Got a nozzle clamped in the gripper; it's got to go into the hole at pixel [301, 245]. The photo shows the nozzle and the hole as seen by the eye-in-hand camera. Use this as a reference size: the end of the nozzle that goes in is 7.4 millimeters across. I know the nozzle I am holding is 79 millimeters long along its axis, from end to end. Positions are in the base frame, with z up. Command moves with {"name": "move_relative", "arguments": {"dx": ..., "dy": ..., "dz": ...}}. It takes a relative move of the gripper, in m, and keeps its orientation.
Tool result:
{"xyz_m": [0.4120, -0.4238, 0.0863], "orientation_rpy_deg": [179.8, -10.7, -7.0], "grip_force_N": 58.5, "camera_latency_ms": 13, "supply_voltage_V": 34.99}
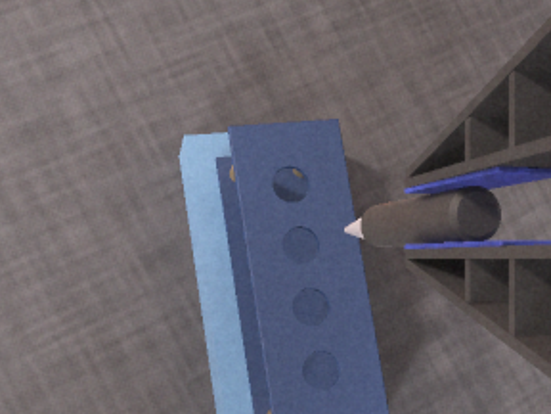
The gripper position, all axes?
[0.4120, -0.4238, 0.0863]
